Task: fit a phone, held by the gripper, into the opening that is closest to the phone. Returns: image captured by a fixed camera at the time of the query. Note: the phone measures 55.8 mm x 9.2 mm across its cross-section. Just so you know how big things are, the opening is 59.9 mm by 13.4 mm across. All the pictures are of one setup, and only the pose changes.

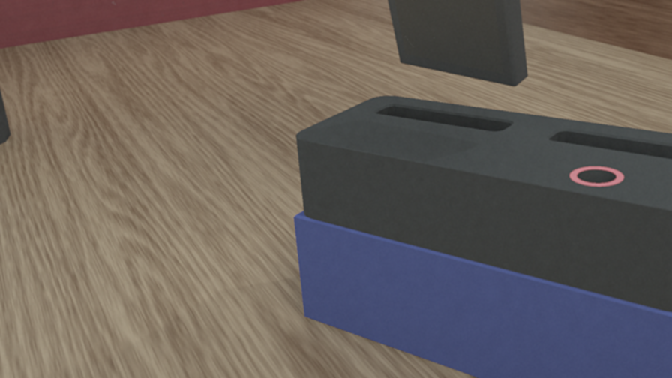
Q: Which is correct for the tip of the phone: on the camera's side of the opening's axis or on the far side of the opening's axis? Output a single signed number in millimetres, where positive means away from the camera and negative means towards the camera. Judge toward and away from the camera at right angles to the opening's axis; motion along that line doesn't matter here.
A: -10.4

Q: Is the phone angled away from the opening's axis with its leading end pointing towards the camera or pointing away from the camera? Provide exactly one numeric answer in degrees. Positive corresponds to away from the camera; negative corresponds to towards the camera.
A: +13
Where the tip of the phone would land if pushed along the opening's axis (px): (462, 124)

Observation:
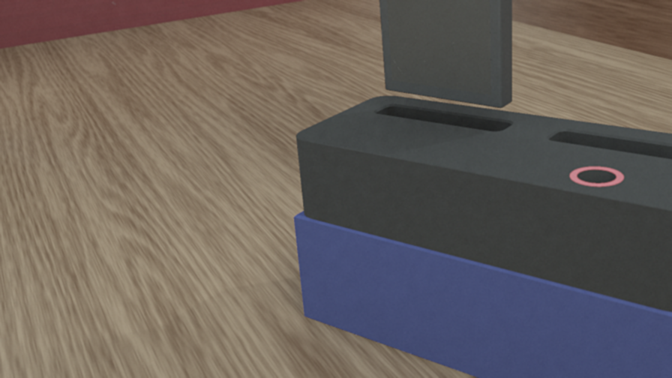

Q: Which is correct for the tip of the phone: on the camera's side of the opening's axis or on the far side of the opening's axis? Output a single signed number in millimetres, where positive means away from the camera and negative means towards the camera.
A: -1.2

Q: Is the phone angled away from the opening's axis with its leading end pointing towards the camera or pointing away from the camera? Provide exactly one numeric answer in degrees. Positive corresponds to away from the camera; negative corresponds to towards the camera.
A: +2
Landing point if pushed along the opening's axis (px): (446, 117)

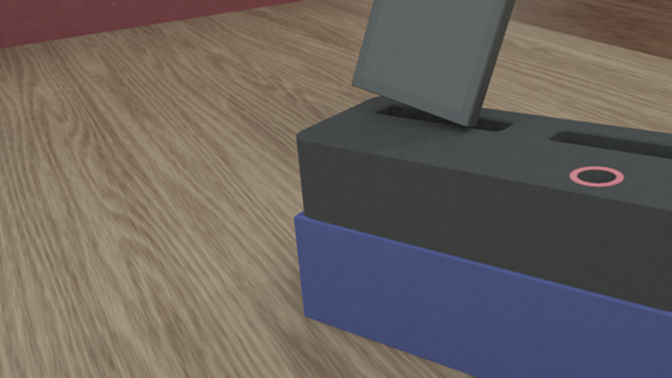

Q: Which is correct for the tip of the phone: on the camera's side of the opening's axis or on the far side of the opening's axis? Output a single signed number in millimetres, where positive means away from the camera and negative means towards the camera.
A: -5.0

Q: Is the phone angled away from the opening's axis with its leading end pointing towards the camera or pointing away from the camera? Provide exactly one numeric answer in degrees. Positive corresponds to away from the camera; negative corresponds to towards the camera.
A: -9
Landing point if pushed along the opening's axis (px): (412, 122)

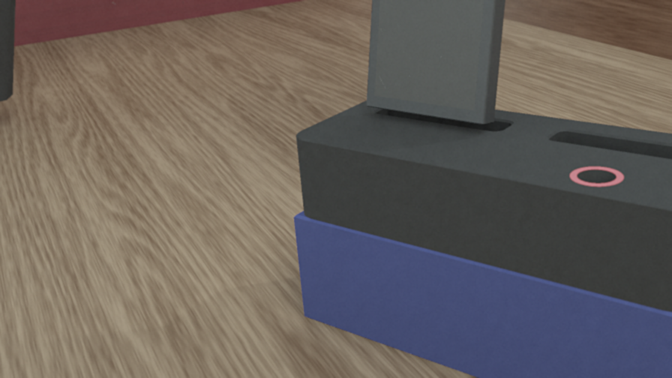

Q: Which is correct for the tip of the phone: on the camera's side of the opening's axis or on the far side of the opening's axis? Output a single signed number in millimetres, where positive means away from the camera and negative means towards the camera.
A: -7.2

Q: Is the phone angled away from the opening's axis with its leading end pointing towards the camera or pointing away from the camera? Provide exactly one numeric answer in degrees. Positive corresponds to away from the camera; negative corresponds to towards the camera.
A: -9
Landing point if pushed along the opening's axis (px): (427, 123)

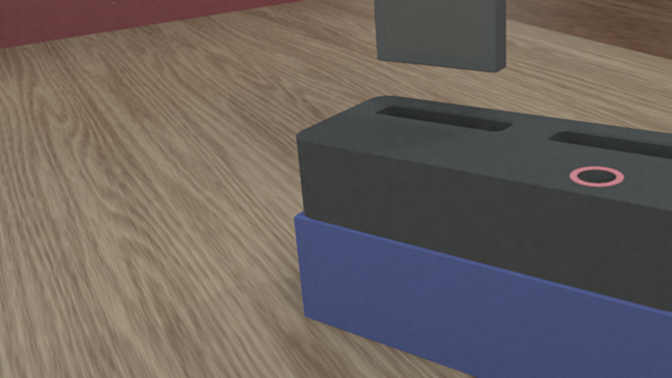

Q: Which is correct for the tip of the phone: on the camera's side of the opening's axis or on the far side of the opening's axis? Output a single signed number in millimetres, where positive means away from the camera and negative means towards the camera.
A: 0.0

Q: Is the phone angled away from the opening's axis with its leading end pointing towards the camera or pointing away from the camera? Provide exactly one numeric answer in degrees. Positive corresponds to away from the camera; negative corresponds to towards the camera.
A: 0
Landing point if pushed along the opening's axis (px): (441, 116)

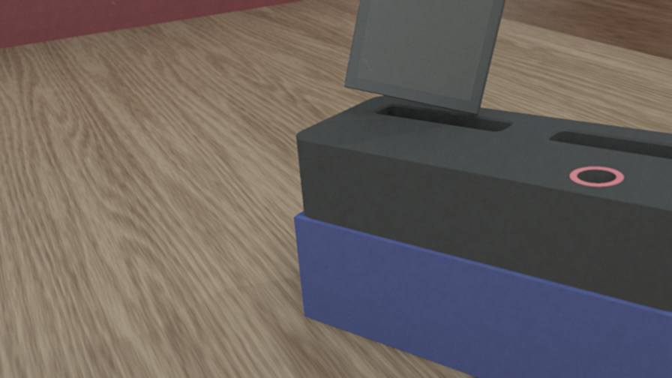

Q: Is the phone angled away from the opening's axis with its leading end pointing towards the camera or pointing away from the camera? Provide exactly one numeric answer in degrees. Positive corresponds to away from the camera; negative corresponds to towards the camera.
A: -7
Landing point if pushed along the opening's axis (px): (412, 118)

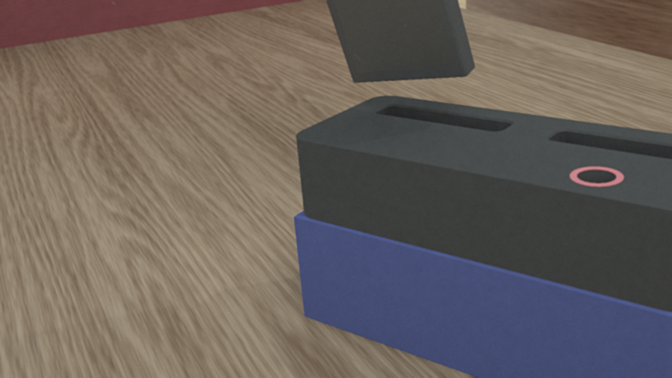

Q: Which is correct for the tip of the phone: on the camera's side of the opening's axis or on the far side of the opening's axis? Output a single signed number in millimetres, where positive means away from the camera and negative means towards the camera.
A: +8.9

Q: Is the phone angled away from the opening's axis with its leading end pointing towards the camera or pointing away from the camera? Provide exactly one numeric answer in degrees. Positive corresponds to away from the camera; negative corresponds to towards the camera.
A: +7
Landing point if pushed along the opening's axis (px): (413, 111)
